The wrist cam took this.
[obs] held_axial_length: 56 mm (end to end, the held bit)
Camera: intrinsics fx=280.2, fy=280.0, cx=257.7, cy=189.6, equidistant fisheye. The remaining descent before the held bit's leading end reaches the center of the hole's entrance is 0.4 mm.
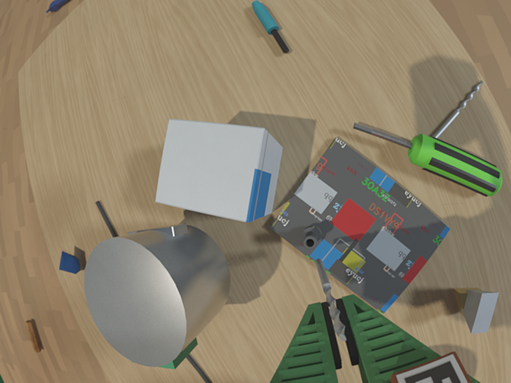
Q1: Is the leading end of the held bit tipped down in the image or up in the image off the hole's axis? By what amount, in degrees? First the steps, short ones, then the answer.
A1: Leading end at (318, 261)
50 mm back along its center line: (338, 325)
If it were straight, that would be at (314, 304)
The difference has a component of 22.1 px down in the image
At about 3.07 px/mm, that's 22.1 / 3.07 = 7.2 mm
Its back end leans asin(7.2 / 50) = 8° that way, so its leading end points up in the image
Answer: up, 8 degrees
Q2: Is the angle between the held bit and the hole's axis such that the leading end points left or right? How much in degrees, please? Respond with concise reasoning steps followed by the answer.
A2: Leading end at (318, 261)
50 mm back along its center line: (338, 325)
If it were straight, that would be at (314, 304)
The difference has a component of 25.7 px right
At about 3.45 px/mm, that's 25.7 / 3.45 = 7.4 mm
Its back end leans asin(7.4 / 50) = 9° that way, so its leading end points left
Answer: left, 9 degrees
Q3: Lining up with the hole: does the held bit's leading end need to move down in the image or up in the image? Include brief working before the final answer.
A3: Leading end at (318, 261), hole at (310, 242)
Gap along the axis ≈ 0.4 mm
Pushed straight in, it lands at (318, 261)
Its miss has a component of 18.2 px down in the image
Scale that way ≈ 2.14 px/mm
Offset = 18.2 / 2.14 = 8.5 mm
Answer: up
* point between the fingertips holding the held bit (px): (331, 304)
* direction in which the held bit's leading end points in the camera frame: [0.08, -0.14, 0.99]
